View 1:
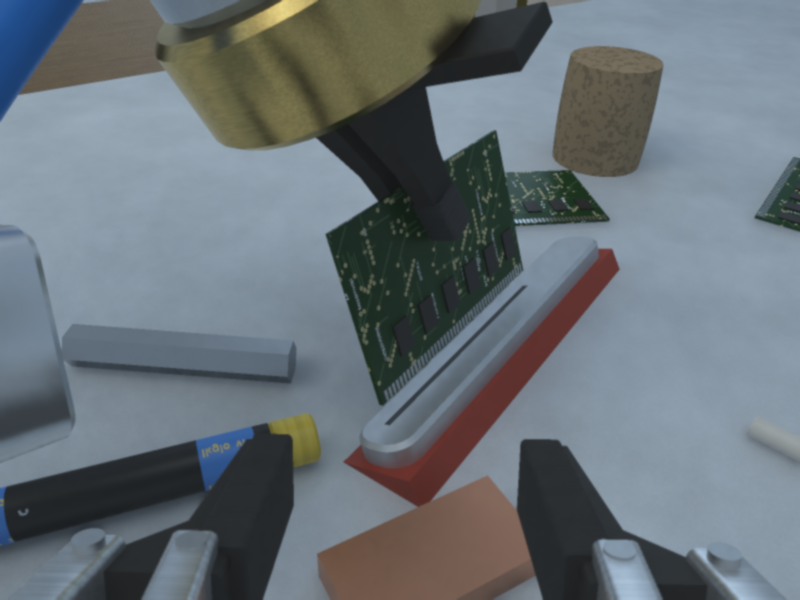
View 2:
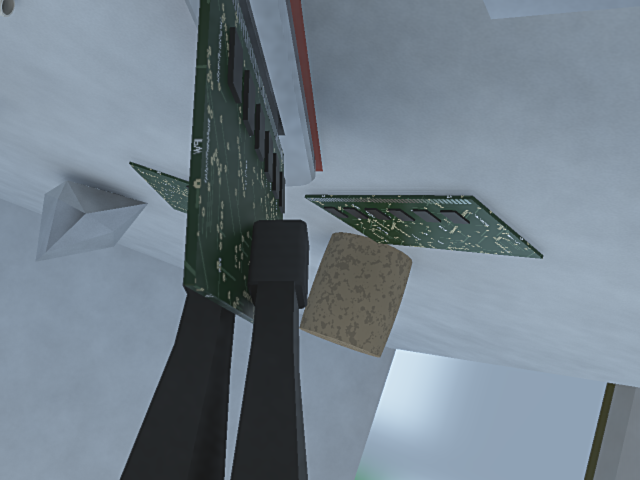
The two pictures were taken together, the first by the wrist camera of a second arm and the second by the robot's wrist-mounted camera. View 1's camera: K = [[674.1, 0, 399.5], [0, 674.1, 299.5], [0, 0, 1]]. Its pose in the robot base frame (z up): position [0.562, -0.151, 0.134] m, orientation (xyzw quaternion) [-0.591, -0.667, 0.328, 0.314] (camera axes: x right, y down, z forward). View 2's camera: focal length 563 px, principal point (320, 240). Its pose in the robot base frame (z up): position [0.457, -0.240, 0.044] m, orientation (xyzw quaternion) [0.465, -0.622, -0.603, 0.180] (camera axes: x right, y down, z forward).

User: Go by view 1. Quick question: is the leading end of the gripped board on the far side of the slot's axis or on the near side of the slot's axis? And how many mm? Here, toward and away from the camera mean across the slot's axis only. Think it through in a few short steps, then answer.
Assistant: View 1: leading end at (460, 329), slot at (465, 345)
View 2: leading end at (258, 77), slot at (258, 51)
Let g be the gap along the axis, d the offset away from view 1's camera, and s the offset to the right in view 1
s ≈ -0.1 mm
In view 1 it looks 6.1 mm out along the axis: 0.88 g + 0.48 d = 6.1
In view 2 it looks 0.2 mm across the axis (right is positive): 0.74 d - 0.67 s = 0.2
Solving: g = 6.8 mm, d = 0.2 mm
Answer: Far side, 0.2 mm
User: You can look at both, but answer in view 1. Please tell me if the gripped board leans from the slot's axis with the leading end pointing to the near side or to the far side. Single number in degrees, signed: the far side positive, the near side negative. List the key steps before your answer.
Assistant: If it were straight, the gripped board would be seen about 63° from end-on
It's seen about 63° from end-on
Its rear end leans 63 - 63 = 0°
Answer: 0
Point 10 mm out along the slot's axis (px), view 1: (459, 321)
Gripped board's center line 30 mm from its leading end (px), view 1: (442, 251)
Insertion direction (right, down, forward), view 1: [0.25, 0.88, 0.40]
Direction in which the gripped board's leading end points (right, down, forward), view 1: [0.25, 0.88, 0.40]
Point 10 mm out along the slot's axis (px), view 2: (257, 89)
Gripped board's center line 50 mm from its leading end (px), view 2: (251, 287)
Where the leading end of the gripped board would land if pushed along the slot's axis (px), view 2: (258, 51)
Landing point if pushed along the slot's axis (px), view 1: (465, 345)
